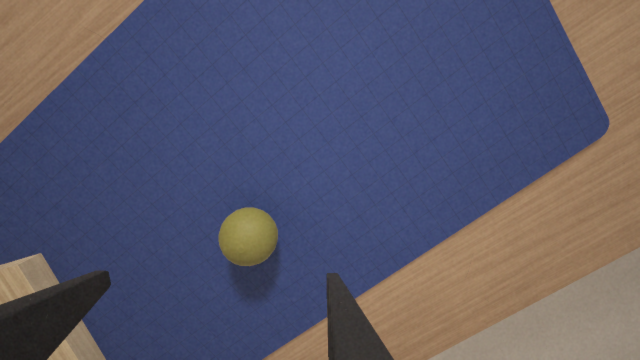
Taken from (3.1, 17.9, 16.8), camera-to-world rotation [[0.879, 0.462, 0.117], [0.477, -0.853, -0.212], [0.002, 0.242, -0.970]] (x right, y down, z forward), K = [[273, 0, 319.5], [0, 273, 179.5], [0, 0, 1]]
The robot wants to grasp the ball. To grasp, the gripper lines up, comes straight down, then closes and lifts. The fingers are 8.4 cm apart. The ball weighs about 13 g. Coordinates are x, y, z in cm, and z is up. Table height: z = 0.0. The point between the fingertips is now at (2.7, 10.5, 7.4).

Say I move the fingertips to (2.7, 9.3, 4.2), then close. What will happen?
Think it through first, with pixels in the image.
Open fingertips: (150, 258) and (313, 260)
Their height above the table: 4.2 cm
Way in: clear.
Between the pads: nothing. They close 0.7 cm short of it.
Answer: The fingers miss it, and close on air.
